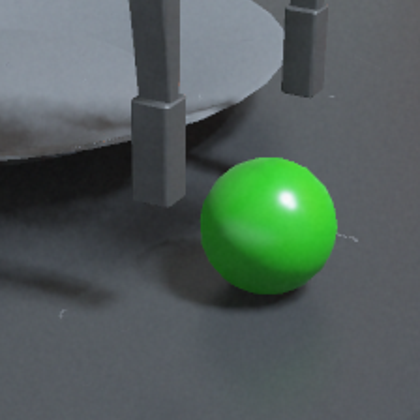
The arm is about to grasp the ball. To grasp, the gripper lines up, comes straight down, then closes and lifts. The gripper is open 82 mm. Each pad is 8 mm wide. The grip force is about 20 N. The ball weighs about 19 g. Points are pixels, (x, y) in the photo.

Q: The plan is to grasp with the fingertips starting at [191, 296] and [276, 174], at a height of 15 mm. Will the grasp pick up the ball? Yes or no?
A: Yes
